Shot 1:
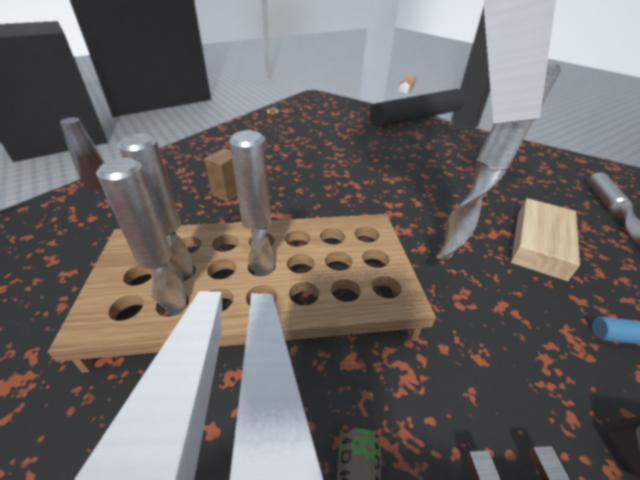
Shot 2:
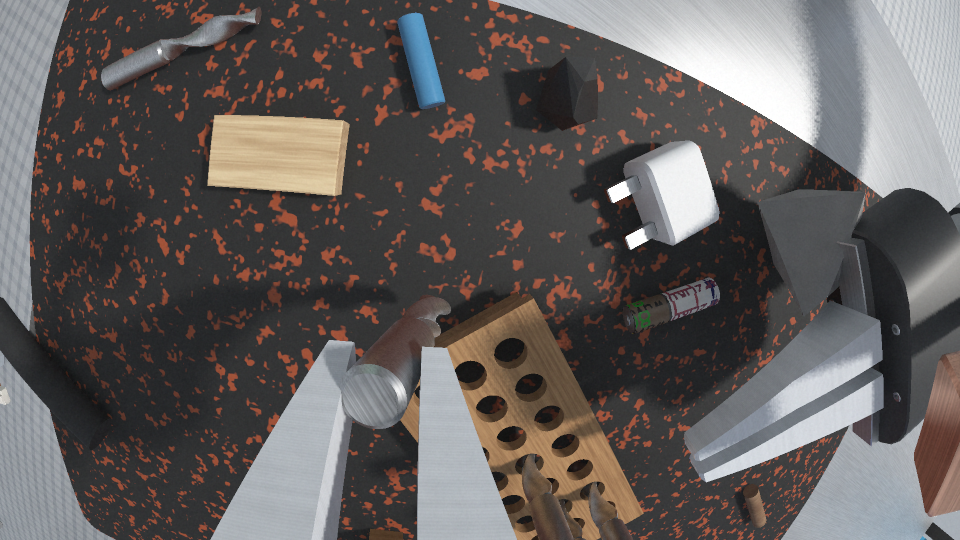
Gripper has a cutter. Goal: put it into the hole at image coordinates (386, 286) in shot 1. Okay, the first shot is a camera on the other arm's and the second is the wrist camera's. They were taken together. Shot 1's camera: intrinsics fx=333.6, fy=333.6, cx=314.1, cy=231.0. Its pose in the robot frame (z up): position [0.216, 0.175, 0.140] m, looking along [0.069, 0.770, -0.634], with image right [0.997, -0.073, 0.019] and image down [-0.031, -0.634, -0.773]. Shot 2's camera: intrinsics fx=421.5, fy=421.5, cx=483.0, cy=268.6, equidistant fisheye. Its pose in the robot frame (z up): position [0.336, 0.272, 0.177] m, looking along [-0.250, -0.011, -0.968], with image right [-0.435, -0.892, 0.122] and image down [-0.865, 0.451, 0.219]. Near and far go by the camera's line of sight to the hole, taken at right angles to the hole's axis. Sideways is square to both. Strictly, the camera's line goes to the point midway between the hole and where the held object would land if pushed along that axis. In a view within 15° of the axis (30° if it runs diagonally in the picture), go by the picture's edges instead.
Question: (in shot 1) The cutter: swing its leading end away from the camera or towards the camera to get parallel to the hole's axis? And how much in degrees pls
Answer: away, 8°
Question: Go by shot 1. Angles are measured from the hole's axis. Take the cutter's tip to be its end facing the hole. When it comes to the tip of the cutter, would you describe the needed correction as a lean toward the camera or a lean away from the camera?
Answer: Away
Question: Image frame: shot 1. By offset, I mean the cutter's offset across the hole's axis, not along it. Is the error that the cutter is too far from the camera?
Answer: Yes
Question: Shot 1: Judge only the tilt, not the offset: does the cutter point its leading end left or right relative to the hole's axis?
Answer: left
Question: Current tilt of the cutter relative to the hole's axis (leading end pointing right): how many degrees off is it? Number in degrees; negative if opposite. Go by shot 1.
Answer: -6
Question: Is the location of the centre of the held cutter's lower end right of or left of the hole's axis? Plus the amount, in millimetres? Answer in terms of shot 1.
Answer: right, 22 mm
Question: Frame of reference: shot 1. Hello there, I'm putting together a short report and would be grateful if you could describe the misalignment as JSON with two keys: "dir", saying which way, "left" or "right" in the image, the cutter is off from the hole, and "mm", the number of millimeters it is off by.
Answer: {"dir": "right", "mm": 22}
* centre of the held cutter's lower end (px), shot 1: (445, 254)
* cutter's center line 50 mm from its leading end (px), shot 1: (492, 163)
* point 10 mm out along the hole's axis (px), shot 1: (389, 271)
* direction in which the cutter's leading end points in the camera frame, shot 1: [-0.18, 0.81, 0.56]
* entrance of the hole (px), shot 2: (511, 353)
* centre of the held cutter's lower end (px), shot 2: (435, 304)
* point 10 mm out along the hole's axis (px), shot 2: (515, 364)
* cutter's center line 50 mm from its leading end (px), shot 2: (410, 340)
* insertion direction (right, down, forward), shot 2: [-0.12, -0.22, 0.97]
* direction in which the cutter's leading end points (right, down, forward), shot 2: [0.02, -0.10, 0.99]
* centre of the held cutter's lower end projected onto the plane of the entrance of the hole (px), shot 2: (435, 302)
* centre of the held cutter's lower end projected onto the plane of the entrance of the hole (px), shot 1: (443, 258)
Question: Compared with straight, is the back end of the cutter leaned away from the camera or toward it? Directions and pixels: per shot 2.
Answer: Toward the camera
